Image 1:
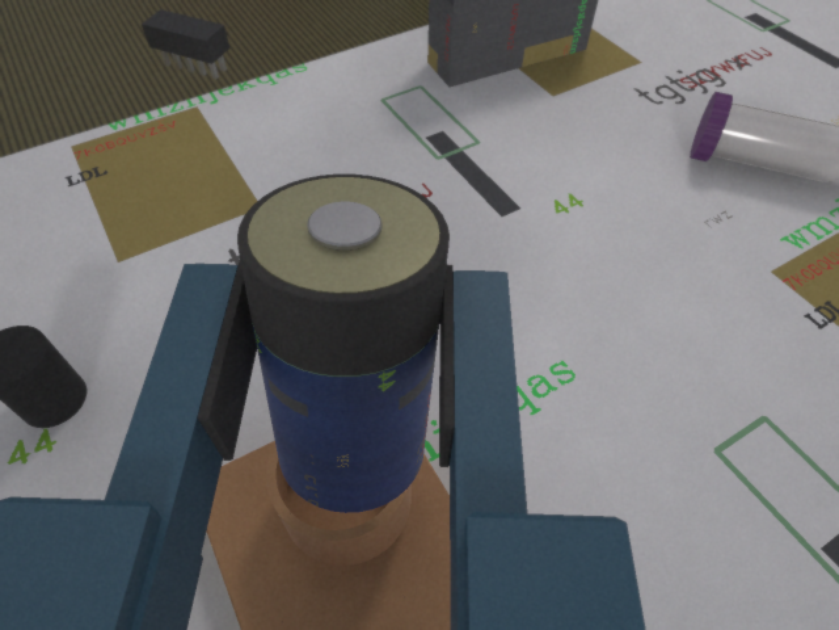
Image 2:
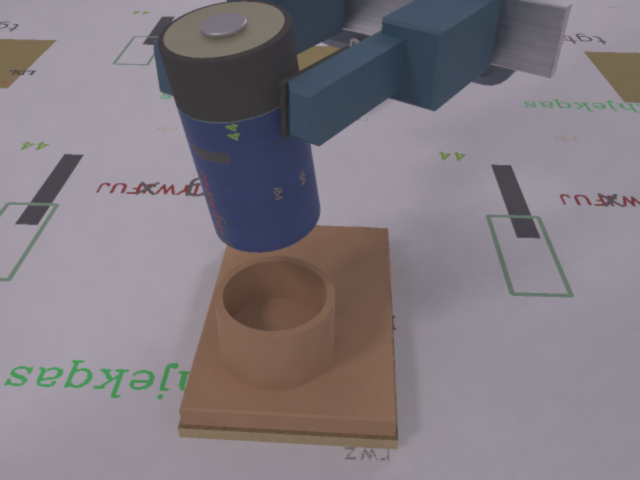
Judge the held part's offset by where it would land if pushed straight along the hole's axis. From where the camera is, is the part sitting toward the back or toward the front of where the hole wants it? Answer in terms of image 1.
front

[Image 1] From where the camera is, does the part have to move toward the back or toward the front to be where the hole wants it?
back

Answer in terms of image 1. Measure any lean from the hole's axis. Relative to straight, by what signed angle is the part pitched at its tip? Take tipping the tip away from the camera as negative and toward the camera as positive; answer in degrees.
+8°

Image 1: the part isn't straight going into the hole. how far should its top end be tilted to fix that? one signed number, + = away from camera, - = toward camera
-8°

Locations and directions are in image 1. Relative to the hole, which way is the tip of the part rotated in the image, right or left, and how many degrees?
Left, 5 degrees

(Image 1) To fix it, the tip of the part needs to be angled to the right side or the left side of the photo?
It needs to be angled to the right side.

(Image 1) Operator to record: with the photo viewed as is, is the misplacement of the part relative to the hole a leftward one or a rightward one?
Rightward

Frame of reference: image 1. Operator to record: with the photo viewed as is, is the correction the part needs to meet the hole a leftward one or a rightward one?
Leftward

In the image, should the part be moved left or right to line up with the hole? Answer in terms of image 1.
Left
